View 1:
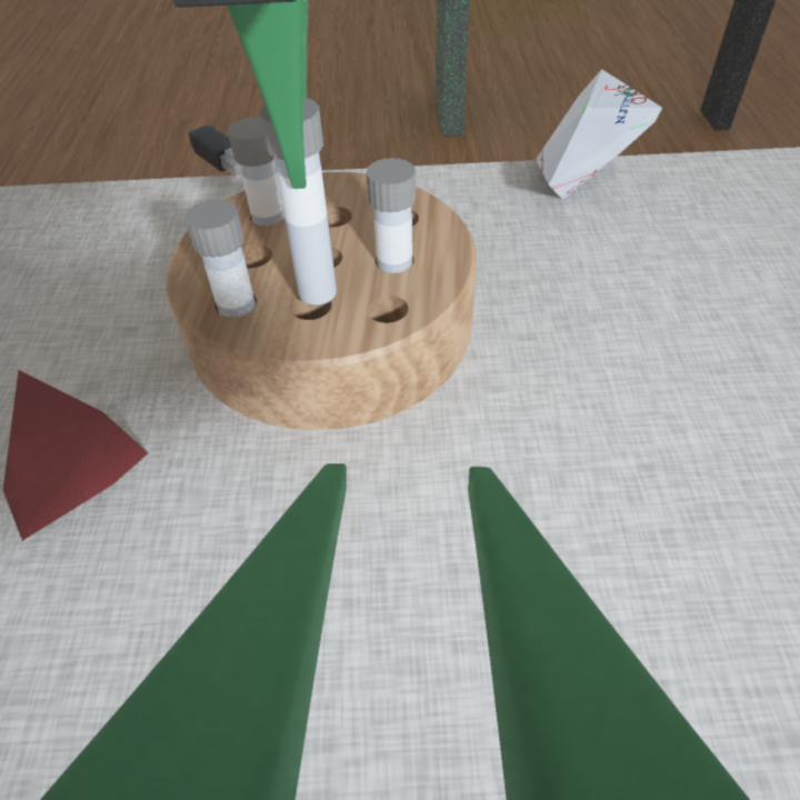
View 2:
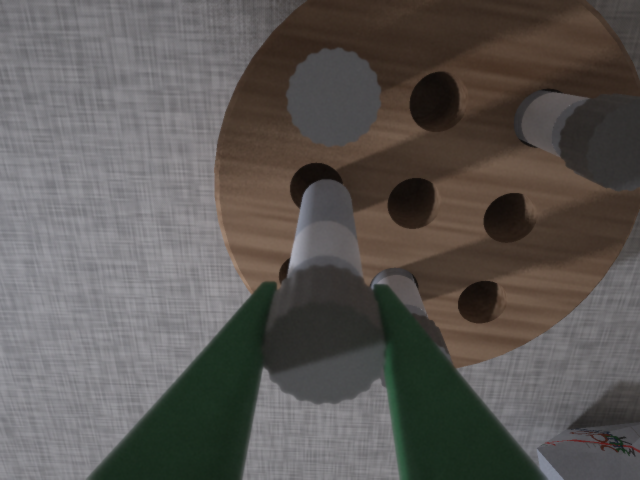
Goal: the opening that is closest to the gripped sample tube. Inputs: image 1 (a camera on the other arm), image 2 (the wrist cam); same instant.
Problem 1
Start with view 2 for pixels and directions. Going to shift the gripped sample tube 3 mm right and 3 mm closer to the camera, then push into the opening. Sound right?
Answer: No. That move goes the wrong way. Move the gripped sample tube 3 mm left and 3 mm closer to the camera. Then slide it straight in.
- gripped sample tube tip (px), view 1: [317, 293]
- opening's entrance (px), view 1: [311, 306]
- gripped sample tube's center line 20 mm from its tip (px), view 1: [311, 249]
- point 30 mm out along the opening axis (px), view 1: [299, 238]
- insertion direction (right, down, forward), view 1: [0.03, 0.65, 0.76]
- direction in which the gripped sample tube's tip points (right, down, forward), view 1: [0.03, 0.65, 0.76]
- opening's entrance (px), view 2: [316, 189]
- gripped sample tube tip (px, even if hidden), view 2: [326, 202]
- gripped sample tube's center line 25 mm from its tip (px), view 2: [326, 235]
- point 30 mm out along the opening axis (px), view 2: [313, 226]
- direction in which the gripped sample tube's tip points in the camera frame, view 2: [0.02, -0.38, 0.92]
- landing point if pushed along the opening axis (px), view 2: [326, 199]
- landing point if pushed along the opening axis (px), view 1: [318, 300]

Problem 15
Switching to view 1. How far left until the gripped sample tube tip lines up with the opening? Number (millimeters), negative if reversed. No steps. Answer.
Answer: 3

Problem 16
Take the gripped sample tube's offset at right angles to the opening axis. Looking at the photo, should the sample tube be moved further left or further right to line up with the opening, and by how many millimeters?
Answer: Further left, 3 mm
